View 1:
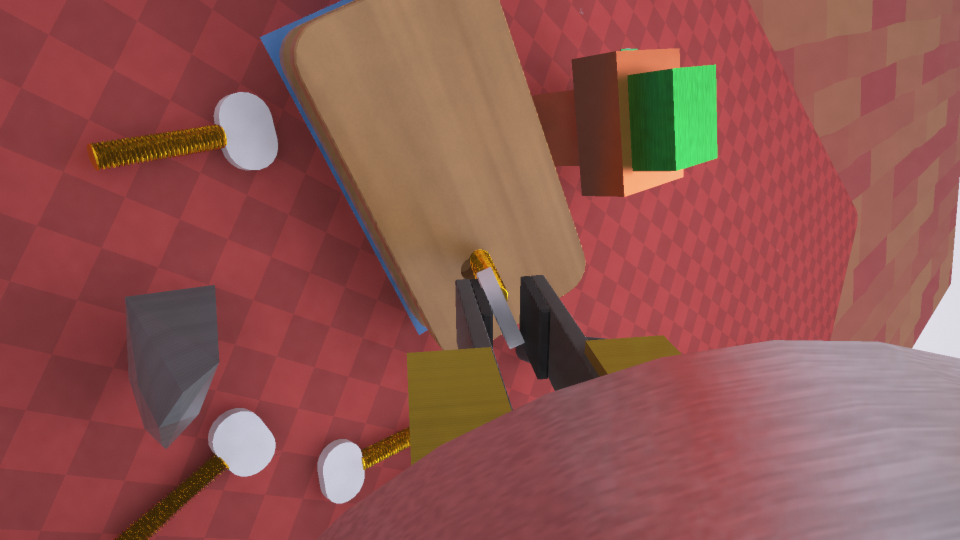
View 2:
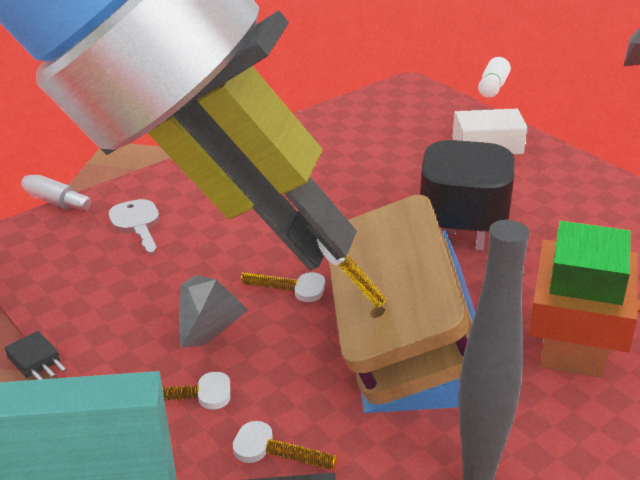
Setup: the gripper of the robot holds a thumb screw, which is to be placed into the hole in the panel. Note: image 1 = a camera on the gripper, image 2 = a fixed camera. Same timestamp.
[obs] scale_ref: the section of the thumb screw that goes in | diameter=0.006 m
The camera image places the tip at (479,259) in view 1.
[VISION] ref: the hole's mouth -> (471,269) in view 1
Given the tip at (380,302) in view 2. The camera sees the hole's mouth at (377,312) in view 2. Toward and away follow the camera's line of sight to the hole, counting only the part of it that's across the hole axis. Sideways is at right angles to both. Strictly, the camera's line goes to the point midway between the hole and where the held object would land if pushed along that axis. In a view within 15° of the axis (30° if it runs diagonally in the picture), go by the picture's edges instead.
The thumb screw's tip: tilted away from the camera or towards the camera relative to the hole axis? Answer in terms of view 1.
Away
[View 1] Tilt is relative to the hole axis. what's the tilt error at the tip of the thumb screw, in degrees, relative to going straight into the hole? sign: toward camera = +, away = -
-13°
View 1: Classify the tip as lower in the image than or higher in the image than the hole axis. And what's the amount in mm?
Higher, 3.5 mm
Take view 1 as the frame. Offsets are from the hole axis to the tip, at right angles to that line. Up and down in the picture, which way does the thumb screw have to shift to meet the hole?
Down
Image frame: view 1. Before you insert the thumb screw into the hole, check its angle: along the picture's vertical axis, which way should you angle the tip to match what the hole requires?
Down
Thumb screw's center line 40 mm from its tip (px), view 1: (505,319)
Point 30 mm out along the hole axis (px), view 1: (523,308)
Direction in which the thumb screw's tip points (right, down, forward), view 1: [-0.13, -0.34, 0.93]
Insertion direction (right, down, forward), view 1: [-0.41, -0.31, 0.86]
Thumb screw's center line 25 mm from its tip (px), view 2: (344,261)
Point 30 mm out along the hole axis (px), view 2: (351,258)
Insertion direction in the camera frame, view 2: [0.38, 0.74, 0.55]
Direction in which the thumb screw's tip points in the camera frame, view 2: [0.61, 0.69, 0.39]
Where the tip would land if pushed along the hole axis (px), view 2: (382,305)
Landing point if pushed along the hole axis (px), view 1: (476,256)
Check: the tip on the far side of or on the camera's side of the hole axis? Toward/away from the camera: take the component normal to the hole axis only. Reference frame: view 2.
Far side
